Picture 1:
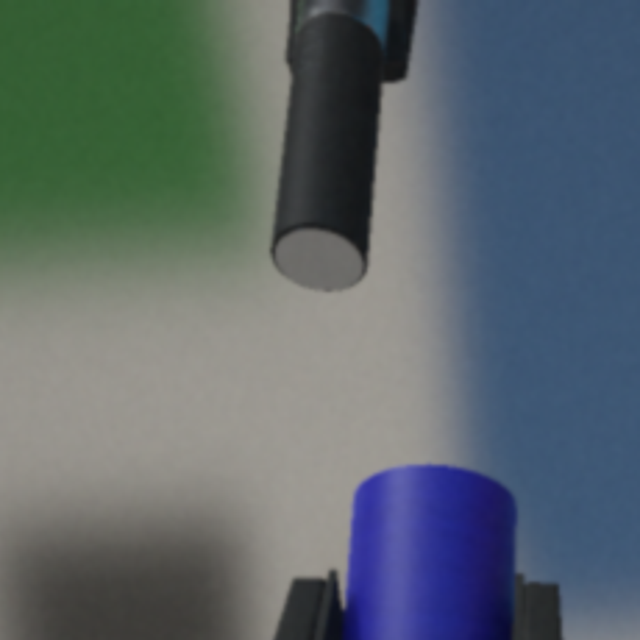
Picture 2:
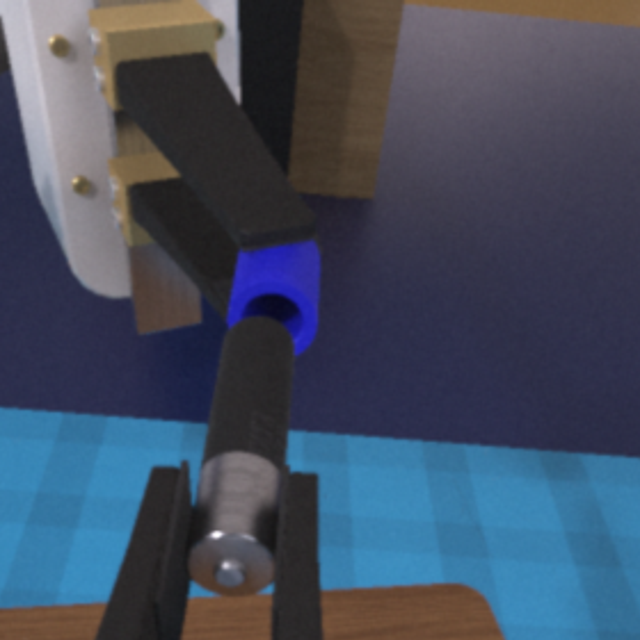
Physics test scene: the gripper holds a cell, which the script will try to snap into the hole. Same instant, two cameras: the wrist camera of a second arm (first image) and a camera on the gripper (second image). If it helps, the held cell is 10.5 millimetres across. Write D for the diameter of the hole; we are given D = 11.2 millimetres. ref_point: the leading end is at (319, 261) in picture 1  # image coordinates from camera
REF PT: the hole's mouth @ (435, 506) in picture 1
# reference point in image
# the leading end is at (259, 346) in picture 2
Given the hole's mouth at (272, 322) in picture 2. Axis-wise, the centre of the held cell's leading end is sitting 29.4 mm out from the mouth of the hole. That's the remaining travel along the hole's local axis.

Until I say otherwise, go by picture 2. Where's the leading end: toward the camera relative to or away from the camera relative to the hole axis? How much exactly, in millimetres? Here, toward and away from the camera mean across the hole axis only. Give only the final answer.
14 mm toward
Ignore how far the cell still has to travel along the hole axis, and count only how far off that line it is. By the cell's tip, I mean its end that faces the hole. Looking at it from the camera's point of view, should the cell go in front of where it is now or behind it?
behind
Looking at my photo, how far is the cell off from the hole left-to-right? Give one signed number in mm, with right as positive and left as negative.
-2 mm
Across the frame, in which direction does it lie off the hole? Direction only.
left
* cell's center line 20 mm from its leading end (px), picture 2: (248, 432)
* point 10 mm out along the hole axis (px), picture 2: (268, 353)
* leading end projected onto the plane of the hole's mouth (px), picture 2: (271, 249)
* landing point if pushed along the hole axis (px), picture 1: (295, 502)
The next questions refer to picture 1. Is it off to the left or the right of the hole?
left
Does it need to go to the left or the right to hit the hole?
right
